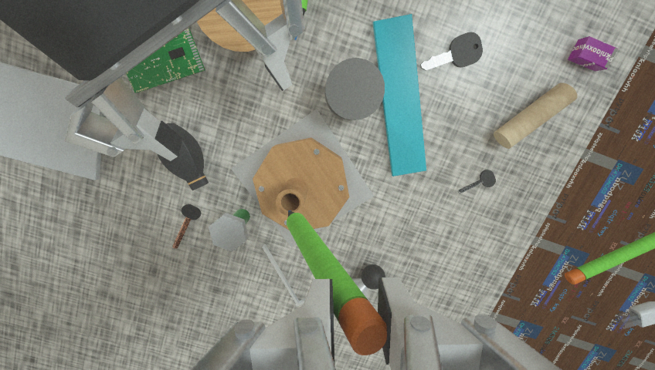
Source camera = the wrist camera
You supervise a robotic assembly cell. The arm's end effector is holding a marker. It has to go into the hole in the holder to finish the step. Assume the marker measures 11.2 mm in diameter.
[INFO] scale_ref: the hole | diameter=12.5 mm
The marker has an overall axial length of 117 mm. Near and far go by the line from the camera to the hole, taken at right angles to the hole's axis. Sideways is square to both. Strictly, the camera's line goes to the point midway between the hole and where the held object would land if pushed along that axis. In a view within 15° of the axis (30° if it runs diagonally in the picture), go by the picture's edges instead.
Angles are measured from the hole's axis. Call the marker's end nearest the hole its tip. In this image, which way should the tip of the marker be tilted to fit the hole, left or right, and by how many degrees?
Right, 16 degrees
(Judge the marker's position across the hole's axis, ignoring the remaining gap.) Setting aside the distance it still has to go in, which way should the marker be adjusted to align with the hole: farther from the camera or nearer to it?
Nearer
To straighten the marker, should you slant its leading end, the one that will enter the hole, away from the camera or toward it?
toward
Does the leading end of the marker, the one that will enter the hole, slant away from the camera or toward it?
away
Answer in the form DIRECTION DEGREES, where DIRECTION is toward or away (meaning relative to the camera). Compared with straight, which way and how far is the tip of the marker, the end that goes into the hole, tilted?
away 9
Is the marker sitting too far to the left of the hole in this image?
No
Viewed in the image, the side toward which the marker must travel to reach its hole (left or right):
Left
